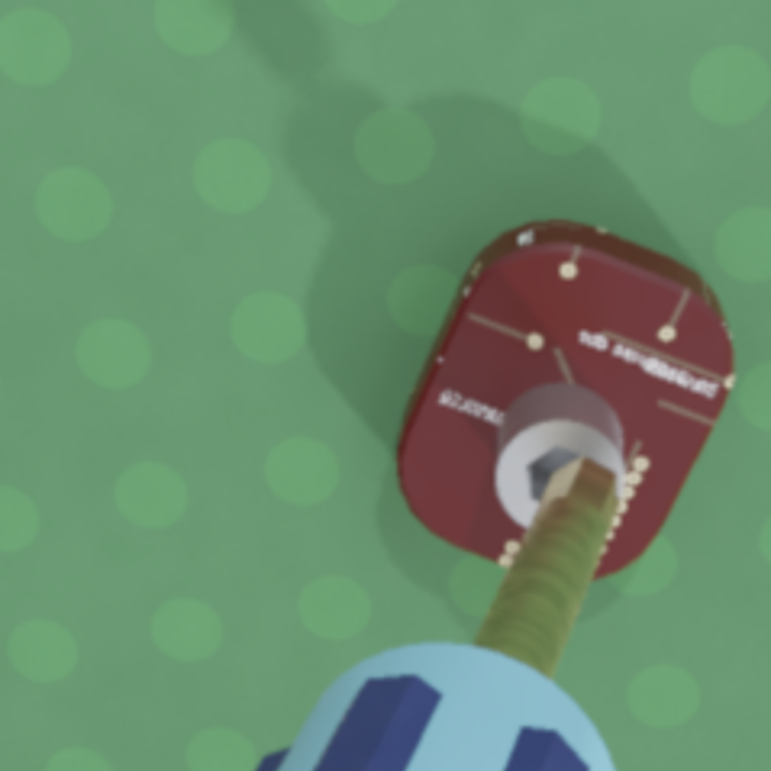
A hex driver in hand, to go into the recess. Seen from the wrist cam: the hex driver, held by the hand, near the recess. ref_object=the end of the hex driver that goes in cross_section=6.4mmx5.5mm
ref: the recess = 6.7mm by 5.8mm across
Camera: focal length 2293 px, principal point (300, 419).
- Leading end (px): (587, 488)
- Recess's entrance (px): (560, 479)
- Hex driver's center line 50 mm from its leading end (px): (471, 754)
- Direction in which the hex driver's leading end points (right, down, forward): [0.27, -0.33, 0.90]
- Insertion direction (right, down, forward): [0.09, -0.40, 0.91]
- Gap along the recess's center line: 4 mm
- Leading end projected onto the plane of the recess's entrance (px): (586, 469)

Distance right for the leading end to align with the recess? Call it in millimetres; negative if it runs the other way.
-2

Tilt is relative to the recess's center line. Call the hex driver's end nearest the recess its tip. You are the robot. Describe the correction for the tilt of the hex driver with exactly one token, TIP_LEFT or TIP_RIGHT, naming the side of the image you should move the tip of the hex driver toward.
TIP_LEFT

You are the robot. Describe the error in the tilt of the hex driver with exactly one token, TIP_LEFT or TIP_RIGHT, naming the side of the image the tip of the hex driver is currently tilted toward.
TIP_RIGHT

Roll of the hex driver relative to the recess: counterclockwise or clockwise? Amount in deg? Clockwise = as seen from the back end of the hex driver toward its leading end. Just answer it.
Clockwise, 2°

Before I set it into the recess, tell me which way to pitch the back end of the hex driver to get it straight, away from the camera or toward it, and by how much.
Away from the camera by 4°

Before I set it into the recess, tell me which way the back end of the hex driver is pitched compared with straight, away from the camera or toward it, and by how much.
Toward the camera by 4°
